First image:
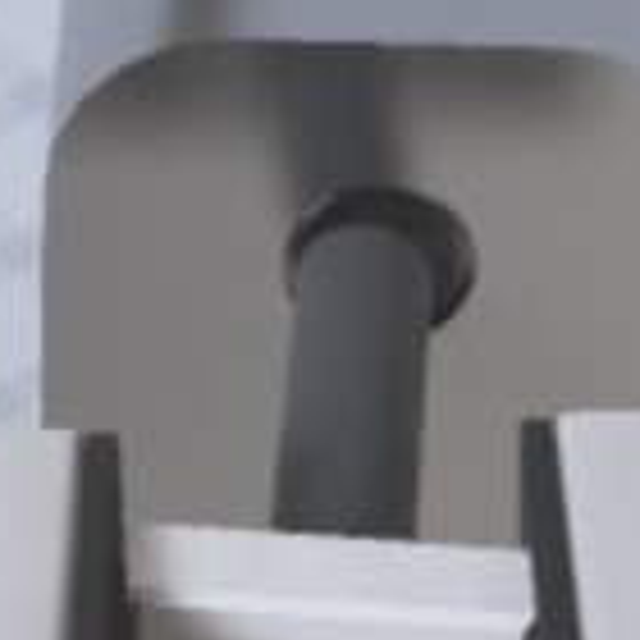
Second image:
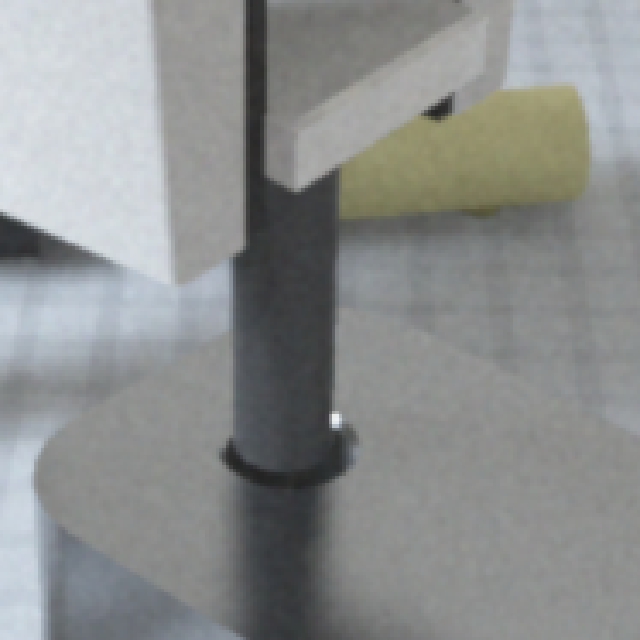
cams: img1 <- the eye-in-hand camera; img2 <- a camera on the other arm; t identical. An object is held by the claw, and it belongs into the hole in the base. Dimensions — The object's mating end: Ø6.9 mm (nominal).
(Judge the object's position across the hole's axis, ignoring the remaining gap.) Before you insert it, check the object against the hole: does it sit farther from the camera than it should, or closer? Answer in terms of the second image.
Closer

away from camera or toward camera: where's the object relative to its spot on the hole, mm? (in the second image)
toward camera, 0.6 mm

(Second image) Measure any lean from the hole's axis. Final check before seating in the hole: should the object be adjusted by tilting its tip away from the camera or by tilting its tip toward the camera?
It should be adjusted by tilting its tip 6° toward the camera.
